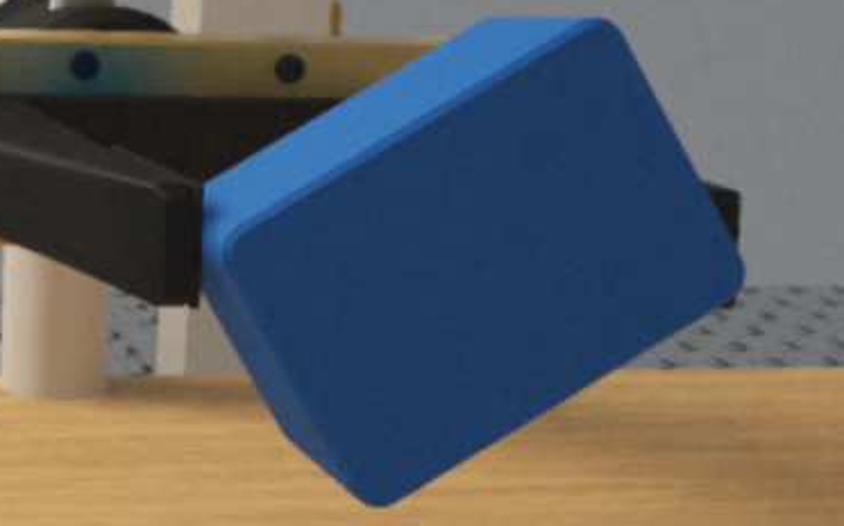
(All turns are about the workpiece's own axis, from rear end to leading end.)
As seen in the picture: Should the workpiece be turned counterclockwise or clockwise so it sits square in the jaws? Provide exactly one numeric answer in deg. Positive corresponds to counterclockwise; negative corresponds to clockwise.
-31.2

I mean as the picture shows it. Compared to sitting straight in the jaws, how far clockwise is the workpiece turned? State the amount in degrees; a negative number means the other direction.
-31.2

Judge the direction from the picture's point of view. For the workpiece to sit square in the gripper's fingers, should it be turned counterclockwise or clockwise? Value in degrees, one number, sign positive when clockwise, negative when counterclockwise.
31.2
